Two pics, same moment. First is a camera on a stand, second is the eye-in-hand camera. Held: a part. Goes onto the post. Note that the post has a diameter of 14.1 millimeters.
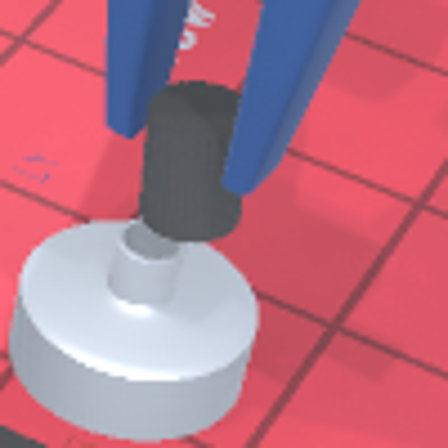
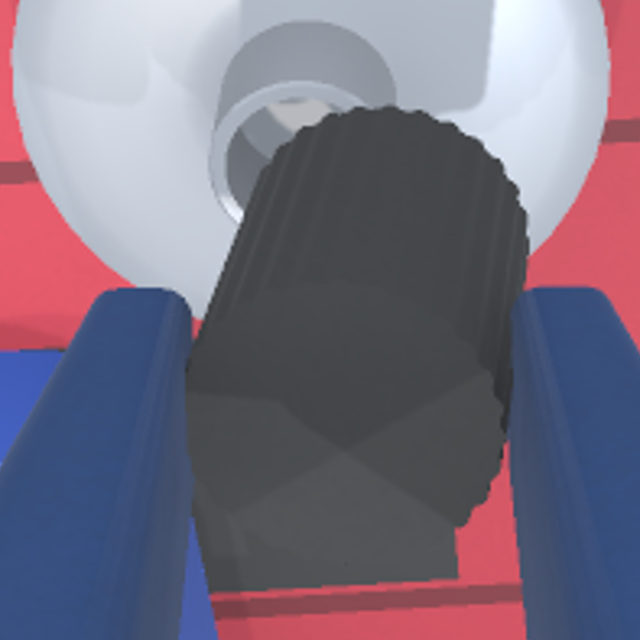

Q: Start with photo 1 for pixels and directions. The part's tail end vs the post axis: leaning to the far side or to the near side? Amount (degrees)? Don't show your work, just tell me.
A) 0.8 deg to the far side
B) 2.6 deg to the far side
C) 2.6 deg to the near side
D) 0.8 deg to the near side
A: B
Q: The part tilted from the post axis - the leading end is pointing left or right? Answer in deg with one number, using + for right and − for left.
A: 5.8
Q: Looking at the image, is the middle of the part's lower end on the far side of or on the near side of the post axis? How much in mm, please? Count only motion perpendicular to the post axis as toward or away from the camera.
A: near side, 2 mm
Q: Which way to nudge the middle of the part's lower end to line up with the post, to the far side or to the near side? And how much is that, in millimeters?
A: far side, 2 mm
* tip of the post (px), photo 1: x=151, y=239
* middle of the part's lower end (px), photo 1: x=189, y=213
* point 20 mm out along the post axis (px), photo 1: x=169, y=162
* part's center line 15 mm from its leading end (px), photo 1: x=195, y=151
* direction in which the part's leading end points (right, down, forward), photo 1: [0.01, 0.82, 0.58]
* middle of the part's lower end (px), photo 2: x=387, y=233
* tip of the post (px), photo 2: x=302, y=168
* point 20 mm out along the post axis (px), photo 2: x=289, y=302
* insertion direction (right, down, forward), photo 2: [0.02, -0.37, 0.93]
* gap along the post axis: 11 mm
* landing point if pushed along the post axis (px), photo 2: x=388, y=167
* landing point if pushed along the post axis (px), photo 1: x=180, y=253
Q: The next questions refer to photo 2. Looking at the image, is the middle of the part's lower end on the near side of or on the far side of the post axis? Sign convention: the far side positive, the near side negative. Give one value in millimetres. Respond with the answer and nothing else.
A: 0
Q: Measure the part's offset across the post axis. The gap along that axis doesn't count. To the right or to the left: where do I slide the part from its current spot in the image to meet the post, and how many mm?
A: To the left, 6 mm
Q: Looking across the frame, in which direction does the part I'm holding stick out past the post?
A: To the right.
